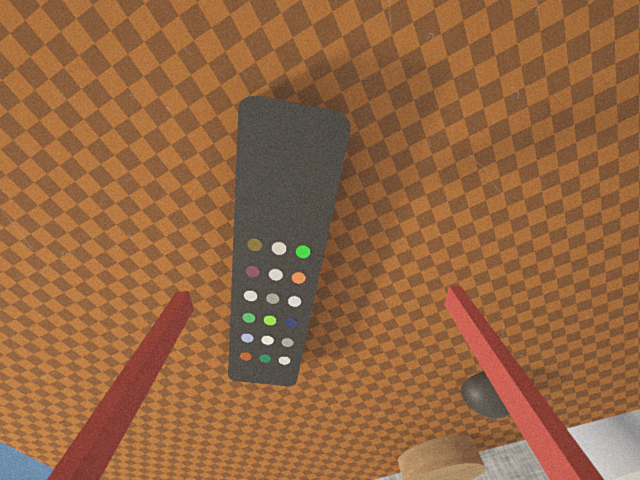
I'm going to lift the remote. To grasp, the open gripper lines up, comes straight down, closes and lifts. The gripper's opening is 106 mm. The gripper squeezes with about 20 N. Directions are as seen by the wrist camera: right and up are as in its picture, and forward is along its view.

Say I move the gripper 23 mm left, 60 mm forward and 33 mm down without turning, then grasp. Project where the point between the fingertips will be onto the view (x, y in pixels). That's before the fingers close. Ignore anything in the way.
[283, 329]

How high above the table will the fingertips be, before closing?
8 mm

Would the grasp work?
Yes

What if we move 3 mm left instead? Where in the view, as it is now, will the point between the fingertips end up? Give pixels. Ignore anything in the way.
[312, 296]

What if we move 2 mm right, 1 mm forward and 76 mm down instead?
[323, 476]
